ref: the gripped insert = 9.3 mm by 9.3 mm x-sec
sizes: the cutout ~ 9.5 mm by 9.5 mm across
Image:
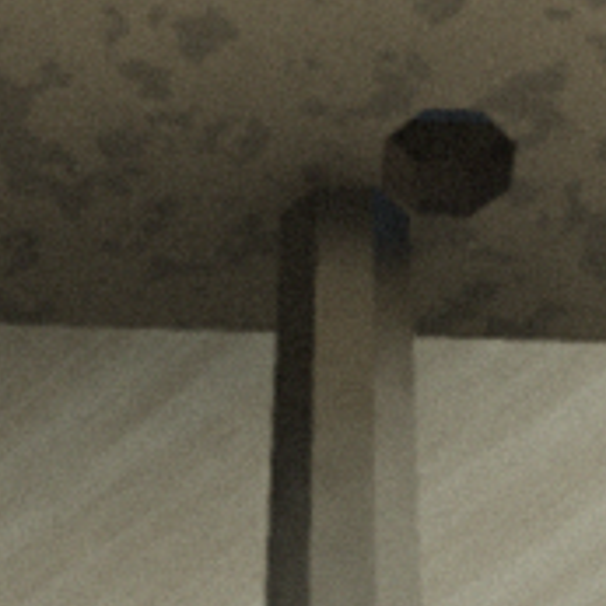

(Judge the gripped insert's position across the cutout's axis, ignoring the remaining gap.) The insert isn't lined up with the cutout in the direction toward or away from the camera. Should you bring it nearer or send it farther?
Nearer

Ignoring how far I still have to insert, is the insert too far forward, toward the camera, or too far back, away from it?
It's too far back.

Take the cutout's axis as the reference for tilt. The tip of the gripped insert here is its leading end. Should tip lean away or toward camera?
away

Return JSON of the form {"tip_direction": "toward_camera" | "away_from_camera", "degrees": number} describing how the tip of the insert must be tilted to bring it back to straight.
{"tip_direction": "away_from_camera", "degrees": 4}
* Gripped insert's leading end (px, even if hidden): [345, 227]
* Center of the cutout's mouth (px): [448, 163]
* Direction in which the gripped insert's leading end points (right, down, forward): [0.01, -0.63, 0.78]
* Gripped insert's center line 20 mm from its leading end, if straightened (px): [345, 415]
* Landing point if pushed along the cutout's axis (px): [345, 213]
